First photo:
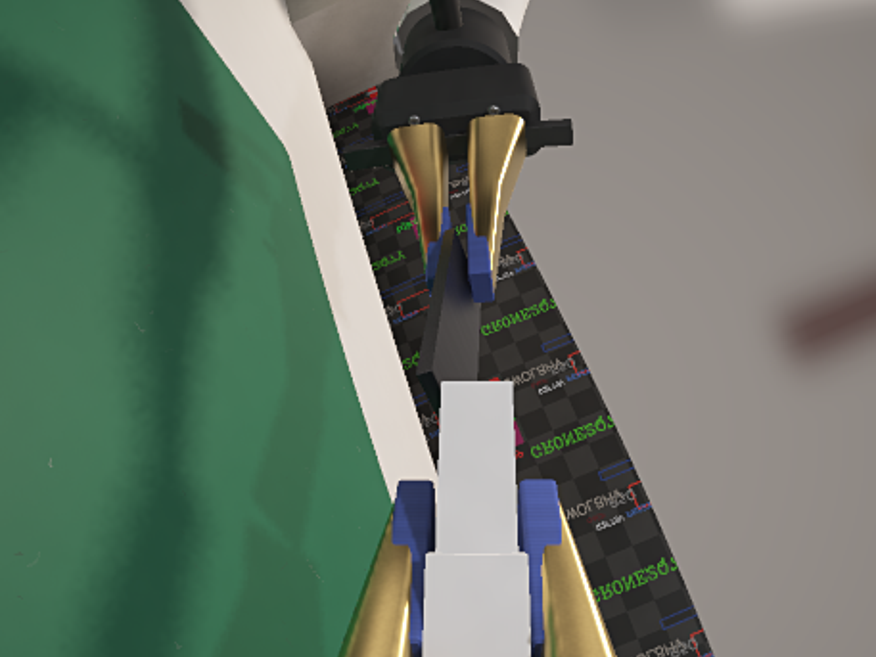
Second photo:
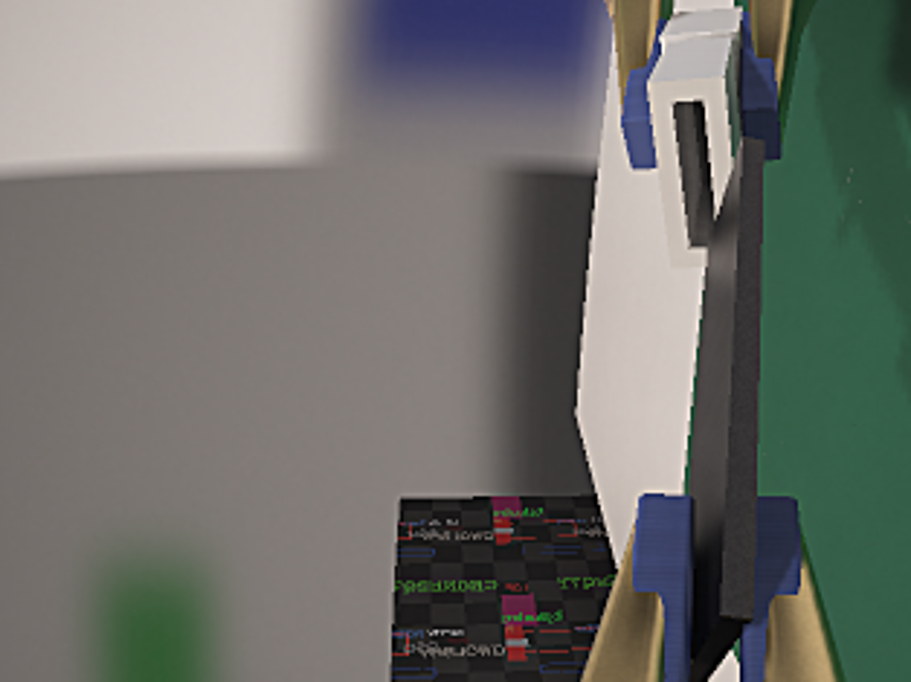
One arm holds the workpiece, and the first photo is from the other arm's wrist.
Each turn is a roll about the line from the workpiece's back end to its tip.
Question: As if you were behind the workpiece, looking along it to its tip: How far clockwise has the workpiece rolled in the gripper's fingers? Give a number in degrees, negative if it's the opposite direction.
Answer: 12

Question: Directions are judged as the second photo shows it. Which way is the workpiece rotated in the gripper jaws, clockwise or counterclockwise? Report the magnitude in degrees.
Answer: Clockwise, 12°

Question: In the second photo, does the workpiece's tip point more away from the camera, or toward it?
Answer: Away

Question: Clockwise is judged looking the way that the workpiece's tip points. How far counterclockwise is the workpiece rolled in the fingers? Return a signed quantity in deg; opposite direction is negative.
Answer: -12
